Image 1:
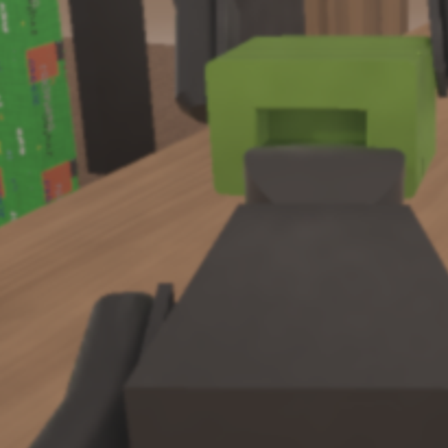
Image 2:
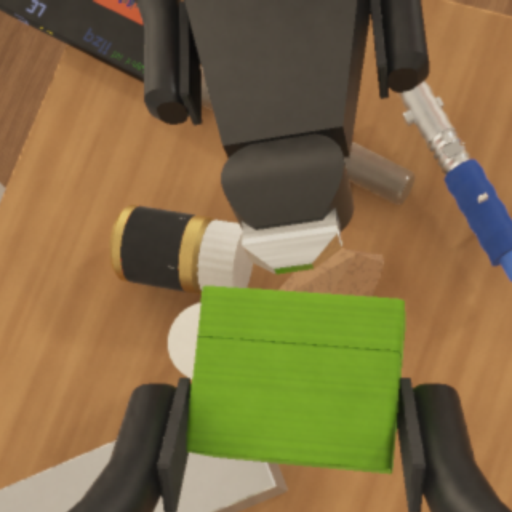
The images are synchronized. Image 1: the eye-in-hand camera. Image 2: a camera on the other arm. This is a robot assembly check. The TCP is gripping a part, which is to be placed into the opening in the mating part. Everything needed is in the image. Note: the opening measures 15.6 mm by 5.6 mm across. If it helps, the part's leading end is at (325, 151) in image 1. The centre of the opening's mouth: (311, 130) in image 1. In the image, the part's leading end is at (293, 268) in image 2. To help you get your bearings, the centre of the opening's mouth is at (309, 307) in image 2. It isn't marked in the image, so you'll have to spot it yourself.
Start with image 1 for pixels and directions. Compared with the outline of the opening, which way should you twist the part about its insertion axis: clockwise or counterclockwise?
Twist it counterclockwise.
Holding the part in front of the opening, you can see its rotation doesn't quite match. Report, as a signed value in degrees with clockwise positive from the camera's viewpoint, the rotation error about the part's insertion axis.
+4 degrees
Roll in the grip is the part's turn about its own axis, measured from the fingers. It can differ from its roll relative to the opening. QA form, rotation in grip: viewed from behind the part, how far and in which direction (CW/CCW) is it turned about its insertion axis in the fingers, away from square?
2° CW
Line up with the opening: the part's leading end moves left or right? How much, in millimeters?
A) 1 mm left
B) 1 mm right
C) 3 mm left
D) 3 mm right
C
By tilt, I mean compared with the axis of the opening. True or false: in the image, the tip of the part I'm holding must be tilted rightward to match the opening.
True
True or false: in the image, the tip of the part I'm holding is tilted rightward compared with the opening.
False
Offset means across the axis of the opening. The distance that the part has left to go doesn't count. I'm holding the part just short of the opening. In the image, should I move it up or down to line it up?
up
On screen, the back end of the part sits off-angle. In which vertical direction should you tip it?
Up
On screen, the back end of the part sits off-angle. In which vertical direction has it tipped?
Down
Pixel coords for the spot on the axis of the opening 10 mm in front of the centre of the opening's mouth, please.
(295, 146)
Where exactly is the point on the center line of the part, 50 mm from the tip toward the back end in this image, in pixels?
(321, 381)
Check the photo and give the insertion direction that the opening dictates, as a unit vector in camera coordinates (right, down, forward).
[0.18, -0.34, 0.92]
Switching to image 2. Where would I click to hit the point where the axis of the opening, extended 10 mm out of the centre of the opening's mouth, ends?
(315, 243)
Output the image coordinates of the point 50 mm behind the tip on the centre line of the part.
(279, 17)
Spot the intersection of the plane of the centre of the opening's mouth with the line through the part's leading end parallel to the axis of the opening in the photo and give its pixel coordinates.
(290, 307)
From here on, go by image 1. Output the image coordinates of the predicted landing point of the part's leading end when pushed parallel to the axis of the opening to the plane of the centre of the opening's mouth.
(334, 140)
